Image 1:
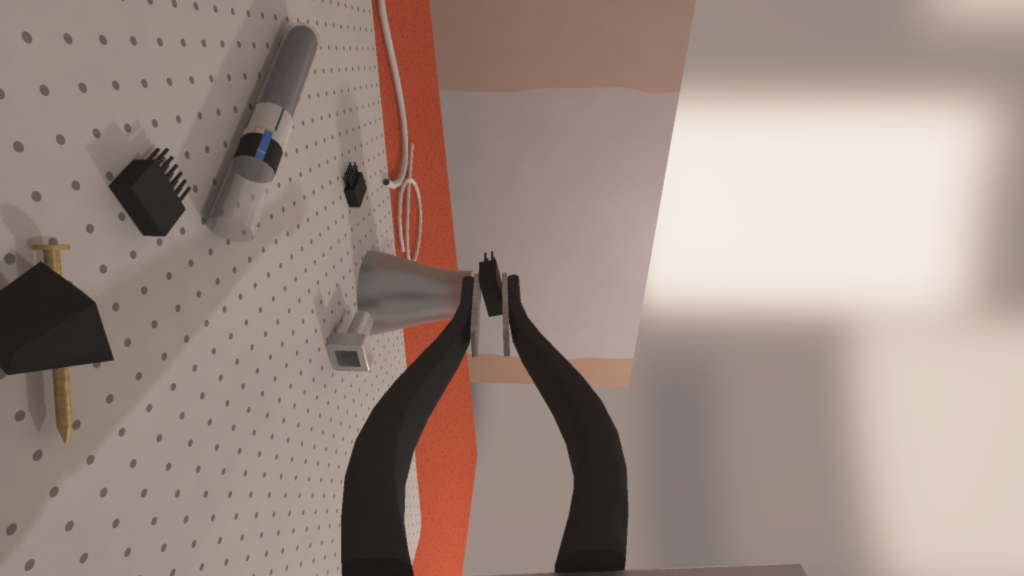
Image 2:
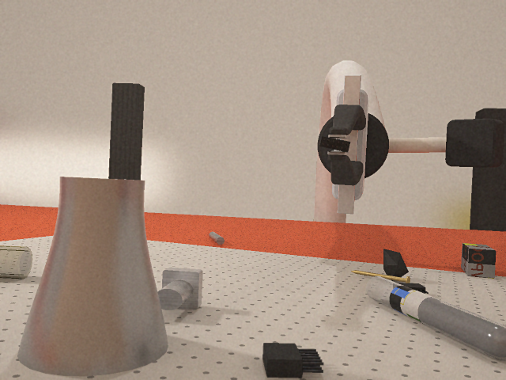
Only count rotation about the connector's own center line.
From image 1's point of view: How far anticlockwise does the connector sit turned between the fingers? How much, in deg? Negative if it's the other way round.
+10

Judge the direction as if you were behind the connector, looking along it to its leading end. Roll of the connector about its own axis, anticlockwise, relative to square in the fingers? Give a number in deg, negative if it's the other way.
+10
